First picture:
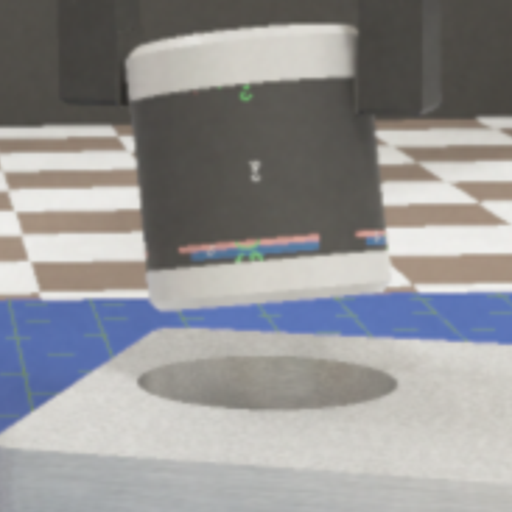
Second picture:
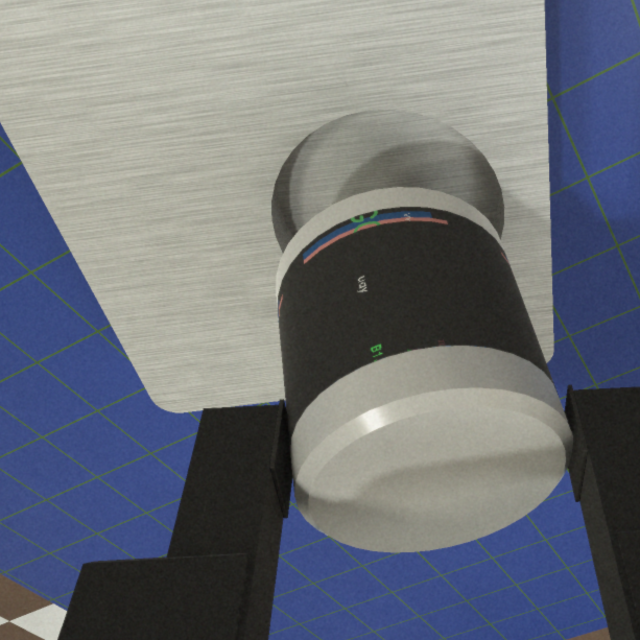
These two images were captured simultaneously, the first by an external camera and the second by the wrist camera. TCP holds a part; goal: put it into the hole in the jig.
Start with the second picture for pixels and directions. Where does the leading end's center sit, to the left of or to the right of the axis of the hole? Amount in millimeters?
Right, 0.5 mm
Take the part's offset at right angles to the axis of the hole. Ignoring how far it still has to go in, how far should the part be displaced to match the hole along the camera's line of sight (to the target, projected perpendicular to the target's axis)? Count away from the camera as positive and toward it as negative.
-3.6 mm
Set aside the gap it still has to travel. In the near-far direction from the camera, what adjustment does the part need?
Move it nearer the camera.
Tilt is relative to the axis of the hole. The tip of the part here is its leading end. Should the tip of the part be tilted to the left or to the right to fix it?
The tip should be tilted to the right.
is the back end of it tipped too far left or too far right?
right
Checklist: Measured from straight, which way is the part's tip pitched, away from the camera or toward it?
The tip is pitched 7° toward the camera.
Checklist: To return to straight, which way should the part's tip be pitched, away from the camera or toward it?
The tip should be pitched 7° away from the camera.
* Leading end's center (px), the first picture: (270,301)
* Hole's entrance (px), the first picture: (266,381)
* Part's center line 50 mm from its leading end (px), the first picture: (245,49)
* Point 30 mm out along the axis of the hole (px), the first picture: (265,230)
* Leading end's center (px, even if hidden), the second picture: (391,276)
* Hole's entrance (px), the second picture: (389,221)
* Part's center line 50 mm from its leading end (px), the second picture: (437,478)
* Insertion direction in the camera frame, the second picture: [-0.06, -0.69, 0.72]
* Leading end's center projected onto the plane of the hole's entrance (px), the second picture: (391,235)
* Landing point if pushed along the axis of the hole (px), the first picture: (271,378)
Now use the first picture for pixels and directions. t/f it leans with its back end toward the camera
false
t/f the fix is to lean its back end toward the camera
true
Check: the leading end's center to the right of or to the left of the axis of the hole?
Right
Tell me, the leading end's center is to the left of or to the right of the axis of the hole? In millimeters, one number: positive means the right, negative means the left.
+0.9
